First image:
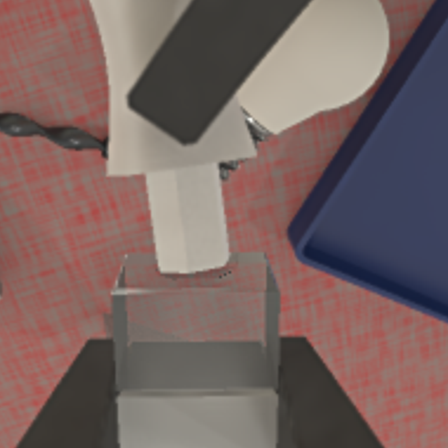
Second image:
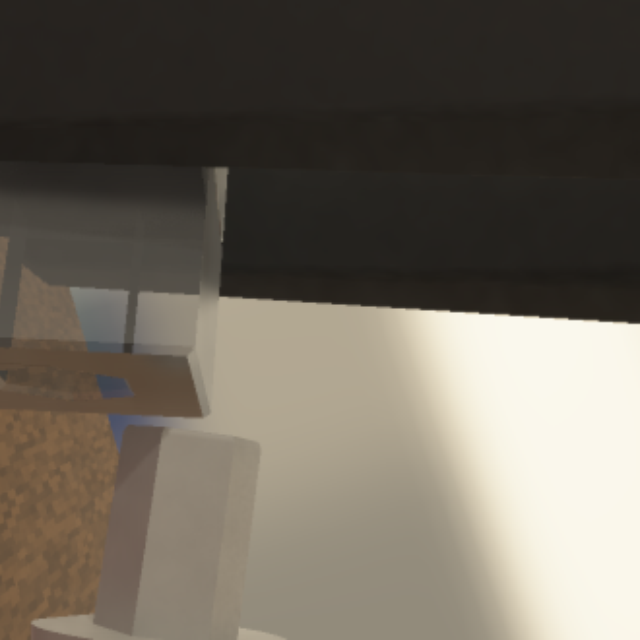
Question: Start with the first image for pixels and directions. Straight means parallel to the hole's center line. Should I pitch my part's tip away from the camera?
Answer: Yes.
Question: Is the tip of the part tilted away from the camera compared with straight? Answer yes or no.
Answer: no
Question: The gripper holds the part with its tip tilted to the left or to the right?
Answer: The tip is tilted to the right.
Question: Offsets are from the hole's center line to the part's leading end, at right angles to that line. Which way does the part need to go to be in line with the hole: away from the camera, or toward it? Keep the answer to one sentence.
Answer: It needs to go away from the camera.
